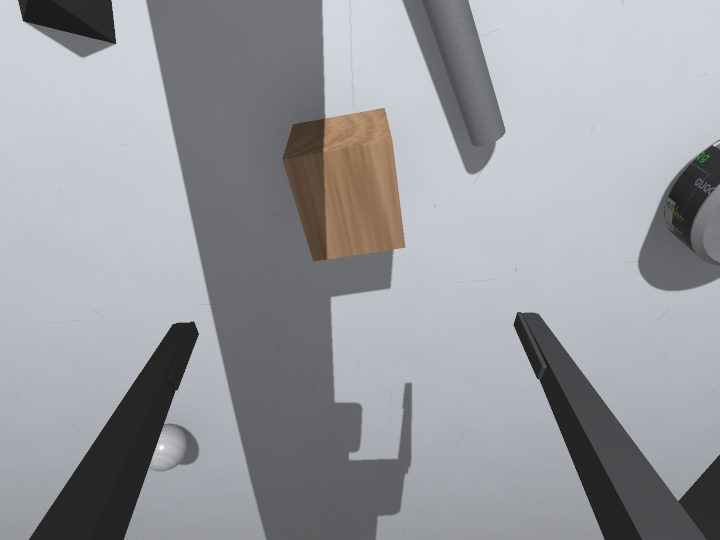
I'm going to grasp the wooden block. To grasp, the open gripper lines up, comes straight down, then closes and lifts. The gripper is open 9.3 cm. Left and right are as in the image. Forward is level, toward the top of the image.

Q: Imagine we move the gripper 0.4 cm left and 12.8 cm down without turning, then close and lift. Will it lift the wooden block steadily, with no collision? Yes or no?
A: Yes

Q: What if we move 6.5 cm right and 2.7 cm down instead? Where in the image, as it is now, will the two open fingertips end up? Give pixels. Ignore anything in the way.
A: [407, 266] and [674, 259]

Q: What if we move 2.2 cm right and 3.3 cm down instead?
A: [286, 259] and [547, 251]

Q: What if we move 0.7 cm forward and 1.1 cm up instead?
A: [177, 339] and [535, 329]

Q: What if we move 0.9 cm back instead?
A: [204, 347] and [508, 338]

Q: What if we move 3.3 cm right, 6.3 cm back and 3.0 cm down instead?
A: [325, 376] and [533, 369]

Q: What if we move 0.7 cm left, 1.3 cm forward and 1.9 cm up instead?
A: [130, 349] and [527, 337]
